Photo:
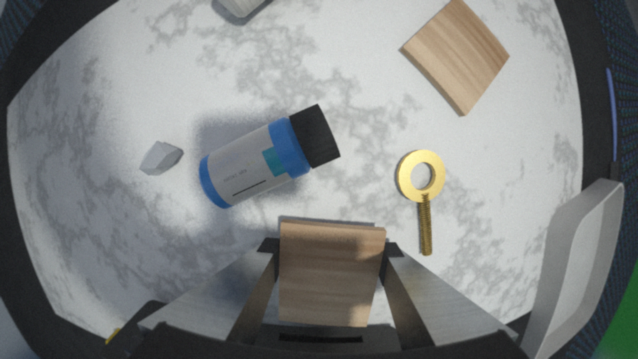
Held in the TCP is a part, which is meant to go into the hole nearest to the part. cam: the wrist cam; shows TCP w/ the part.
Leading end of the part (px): (322, 321)
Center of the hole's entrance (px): (321, 339)
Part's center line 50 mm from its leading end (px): (333, 233)
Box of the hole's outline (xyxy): [278, 332, 363, 342]
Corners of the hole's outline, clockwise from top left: (279, 332), (361, 334), (363, 342), (278, 340)
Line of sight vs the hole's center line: 43°
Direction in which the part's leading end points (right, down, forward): [-0.08, 0.99, 0.14]
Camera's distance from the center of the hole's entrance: 13.8 cm
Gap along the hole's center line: 13.5 mm
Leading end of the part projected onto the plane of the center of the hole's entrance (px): (321, 338)
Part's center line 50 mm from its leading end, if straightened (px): (328, 234)
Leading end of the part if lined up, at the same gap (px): (322, 322)

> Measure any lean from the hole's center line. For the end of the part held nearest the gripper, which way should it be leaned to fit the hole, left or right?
left

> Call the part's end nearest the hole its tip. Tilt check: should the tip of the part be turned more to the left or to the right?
right

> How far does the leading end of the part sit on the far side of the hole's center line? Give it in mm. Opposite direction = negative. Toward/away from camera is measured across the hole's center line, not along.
+0.2

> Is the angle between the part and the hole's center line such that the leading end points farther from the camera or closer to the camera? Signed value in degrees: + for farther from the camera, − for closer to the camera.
-1

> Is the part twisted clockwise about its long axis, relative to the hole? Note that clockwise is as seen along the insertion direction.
Yes

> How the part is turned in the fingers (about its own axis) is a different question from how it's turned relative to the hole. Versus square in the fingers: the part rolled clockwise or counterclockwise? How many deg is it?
0°
